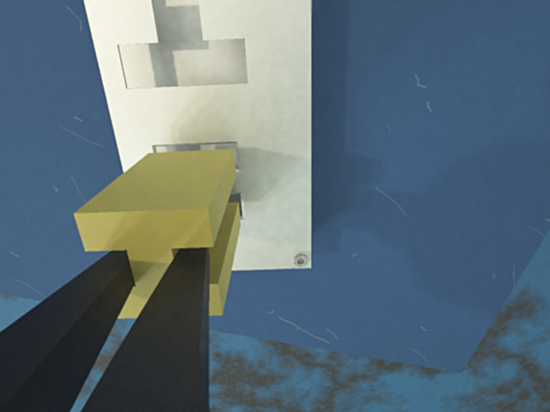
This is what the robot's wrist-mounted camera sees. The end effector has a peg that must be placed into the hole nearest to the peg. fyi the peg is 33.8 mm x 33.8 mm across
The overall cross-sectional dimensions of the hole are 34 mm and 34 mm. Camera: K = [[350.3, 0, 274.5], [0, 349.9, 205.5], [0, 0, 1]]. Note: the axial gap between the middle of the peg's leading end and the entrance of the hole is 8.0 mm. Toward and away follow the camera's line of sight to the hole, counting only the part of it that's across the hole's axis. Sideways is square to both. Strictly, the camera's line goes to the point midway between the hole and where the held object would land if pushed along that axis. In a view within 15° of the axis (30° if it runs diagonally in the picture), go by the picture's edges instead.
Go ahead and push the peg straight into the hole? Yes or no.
Yes. It's lined up and straight, so push it straight in.
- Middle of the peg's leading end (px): (196, 190)
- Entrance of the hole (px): (200, 183)
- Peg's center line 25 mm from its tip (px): (181, 217)
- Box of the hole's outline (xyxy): [155, 144, 241, 219]
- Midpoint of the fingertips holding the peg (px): (167, 246)
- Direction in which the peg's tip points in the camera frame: [0.01, -0.41, 0.91]
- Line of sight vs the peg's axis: 25°
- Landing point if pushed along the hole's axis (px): (200, 183)
